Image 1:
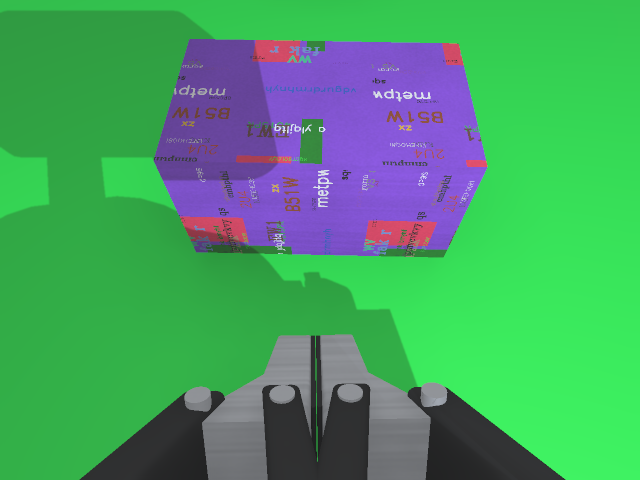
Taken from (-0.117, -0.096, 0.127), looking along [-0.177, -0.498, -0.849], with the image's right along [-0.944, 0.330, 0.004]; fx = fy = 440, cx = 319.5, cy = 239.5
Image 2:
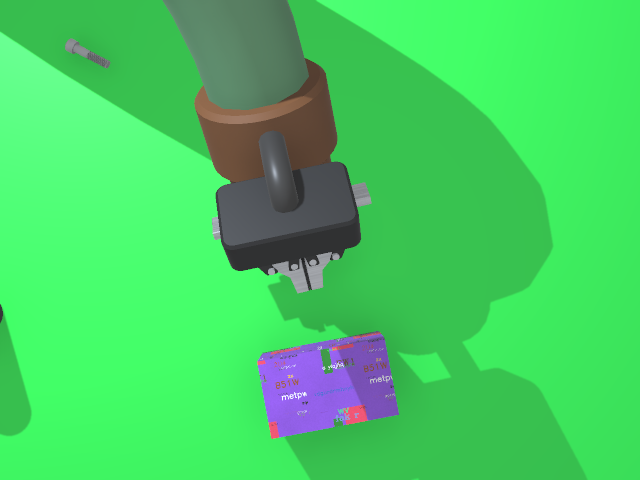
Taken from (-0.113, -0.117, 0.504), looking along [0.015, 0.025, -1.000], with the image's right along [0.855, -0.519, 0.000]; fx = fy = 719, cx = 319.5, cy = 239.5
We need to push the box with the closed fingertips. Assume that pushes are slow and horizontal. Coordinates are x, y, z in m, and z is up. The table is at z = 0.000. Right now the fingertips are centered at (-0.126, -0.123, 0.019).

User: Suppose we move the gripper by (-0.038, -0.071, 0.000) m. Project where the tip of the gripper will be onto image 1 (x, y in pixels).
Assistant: (354, 137)

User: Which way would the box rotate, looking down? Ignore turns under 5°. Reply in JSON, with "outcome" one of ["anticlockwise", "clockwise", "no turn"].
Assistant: {"outcome": "anticlockwise"}

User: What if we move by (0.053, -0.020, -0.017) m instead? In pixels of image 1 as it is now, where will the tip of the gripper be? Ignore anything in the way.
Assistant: (113, 384)
